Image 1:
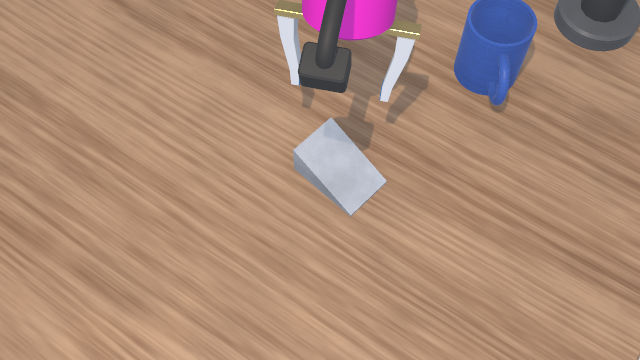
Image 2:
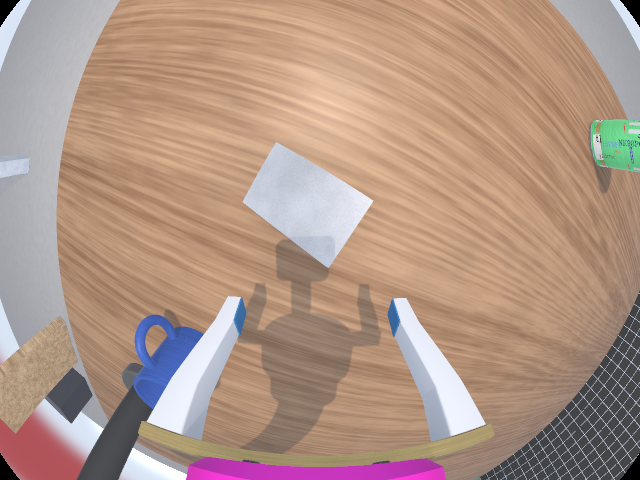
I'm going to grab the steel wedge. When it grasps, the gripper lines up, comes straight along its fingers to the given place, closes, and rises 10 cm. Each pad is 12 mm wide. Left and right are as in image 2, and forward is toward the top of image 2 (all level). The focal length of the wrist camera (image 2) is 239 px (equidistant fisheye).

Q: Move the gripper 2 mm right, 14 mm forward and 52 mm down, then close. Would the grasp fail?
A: Yes

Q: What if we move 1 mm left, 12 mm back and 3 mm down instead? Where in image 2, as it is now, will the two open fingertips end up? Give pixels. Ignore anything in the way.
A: (247, 319) and (383, 321)

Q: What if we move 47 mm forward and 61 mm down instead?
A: (263, 198) and (370, 199)
